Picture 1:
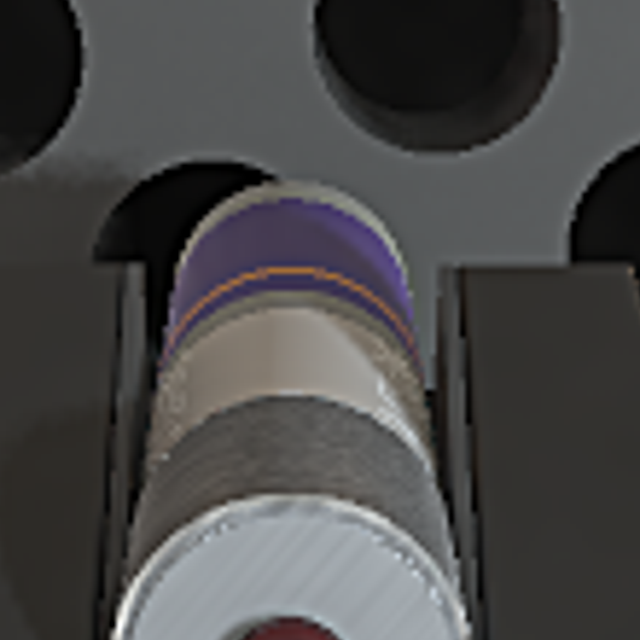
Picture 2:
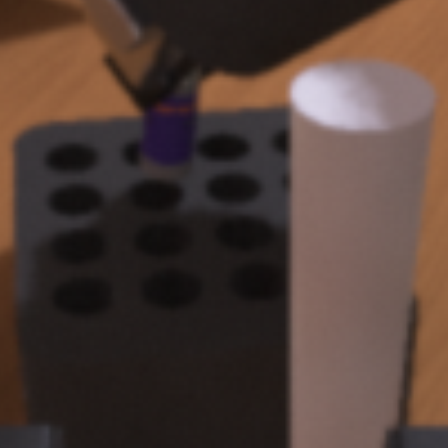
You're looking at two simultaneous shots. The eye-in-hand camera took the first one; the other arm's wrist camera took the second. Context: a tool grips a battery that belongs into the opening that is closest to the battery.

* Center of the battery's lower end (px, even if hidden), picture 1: (290, 293)
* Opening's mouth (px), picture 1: (212, 283)
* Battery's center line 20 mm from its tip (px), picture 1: (290, 425)
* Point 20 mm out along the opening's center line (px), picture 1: (189, 353)
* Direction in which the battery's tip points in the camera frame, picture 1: [0.00, -0.10, 1.00]
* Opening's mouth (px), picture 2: (155, 194)
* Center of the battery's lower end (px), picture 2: (166, 166)
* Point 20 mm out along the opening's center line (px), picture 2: (152, 107)
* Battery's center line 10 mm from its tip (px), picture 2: (170, 125)
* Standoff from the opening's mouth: 4.6 mm
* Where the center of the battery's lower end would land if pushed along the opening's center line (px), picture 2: (167, 185)
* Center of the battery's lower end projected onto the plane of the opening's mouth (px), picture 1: (292, 279)

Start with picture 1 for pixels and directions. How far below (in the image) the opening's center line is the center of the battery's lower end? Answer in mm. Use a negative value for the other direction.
-0.2

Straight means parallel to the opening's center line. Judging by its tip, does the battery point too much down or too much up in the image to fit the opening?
up

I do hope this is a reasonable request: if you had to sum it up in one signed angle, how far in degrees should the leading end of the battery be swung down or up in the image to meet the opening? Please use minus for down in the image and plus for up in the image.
-6°

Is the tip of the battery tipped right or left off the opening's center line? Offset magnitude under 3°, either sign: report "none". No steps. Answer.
none

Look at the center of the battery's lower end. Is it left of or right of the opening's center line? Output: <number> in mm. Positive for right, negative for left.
3.8

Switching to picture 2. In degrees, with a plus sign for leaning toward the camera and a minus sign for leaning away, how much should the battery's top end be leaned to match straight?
-4°

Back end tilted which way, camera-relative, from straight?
Toward the camera.

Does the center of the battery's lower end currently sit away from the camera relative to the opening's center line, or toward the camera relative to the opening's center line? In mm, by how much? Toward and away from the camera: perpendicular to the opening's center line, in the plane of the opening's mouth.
2.8 mm away
